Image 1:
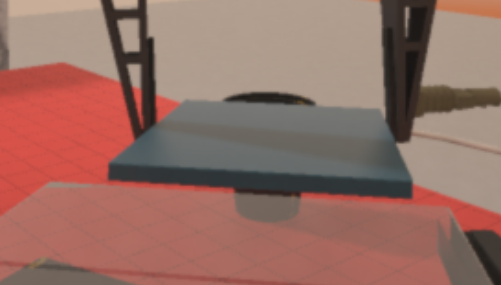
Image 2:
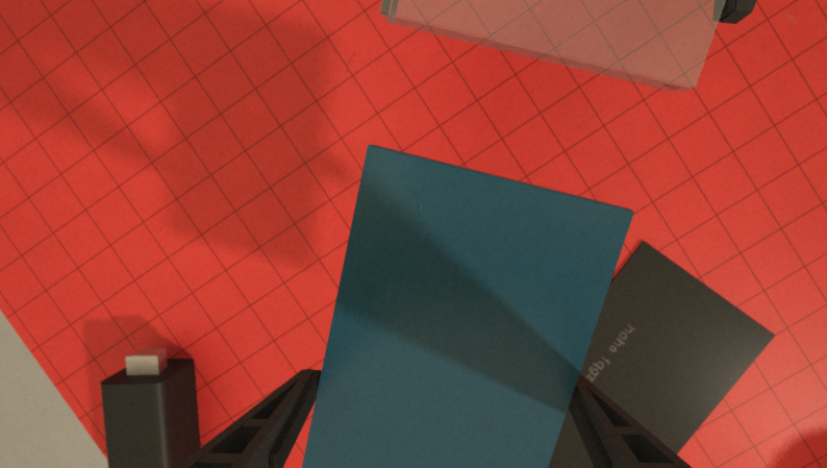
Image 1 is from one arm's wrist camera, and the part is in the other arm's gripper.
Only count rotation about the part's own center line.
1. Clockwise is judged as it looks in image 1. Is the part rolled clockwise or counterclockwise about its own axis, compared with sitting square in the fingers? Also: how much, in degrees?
Clockwise, 4 degrees
